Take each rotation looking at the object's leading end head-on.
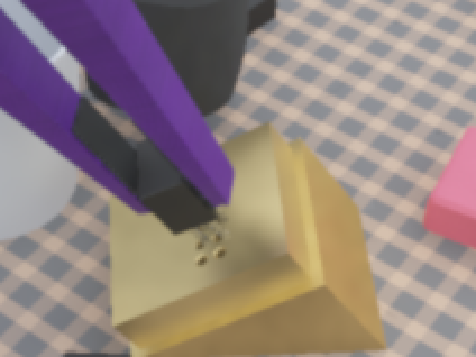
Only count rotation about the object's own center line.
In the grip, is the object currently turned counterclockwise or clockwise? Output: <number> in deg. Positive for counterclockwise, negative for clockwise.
-16
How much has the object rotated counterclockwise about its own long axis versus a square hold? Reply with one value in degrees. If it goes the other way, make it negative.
-16
